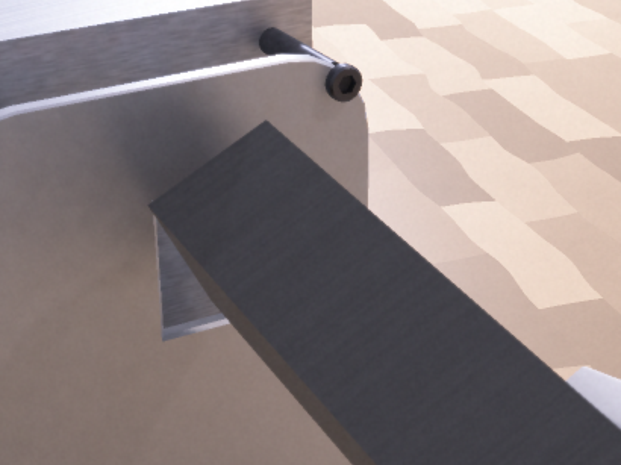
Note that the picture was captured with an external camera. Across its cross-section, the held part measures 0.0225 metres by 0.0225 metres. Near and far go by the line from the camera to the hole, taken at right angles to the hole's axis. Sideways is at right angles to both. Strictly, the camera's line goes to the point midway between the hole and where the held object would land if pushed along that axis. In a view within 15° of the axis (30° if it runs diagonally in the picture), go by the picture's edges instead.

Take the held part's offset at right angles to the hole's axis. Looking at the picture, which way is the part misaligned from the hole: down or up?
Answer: Up
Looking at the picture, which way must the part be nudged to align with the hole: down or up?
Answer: Down
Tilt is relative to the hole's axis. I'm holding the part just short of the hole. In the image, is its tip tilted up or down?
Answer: Up
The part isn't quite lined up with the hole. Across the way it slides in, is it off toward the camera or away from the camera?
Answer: toward
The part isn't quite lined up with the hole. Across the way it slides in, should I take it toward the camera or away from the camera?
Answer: away
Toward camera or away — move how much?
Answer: 11 mm away from the camera.
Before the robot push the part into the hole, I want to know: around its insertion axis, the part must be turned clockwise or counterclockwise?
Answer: Clockwise
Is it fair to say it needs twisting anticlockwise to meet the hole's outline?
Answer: No
